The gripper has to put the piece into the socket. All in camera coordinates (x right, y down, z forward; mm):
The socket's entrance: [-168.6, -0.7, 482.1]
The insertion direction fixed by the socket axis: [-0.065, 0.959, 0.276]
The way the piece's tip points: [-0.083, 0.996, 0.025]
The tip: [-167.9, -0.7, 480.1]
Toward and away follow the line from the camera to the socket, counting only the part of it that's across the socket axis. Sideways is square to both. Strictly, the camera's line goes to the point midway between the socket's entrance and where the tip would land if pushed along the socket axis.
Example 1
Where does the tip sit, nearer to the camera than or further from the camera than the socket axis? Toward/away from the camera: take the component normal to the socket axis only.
Nearer
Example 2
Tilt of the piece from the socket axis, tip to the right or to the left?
Left
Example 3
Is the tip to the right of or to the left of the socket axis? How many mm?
0.0 mm
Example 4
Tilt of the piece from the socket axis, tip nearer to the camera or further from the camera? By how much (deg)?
13 degrees nearer
